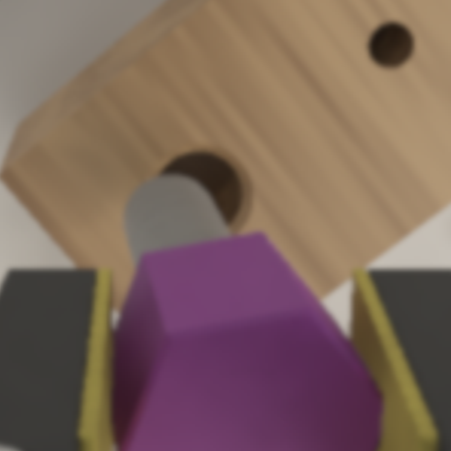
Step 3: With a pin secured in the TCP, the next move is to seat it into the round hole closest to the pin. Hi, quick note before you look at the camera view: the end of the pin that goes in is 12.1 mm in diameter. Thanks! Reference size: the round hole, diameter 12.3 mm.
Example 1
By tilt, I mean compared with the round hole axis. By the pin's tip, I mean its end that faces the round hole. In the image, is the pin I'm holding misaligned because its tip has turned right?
No

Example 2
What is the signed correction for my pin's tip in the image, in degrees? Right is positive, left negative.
5°

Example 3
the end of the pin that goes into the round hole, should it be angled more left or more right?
right

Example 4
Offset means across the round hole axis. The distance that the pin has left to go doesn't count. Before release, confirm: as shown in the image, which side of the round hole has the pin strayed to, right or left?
Left

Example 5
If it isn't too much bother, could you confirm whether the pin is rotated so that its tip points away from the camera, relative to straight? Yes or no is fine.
Yes
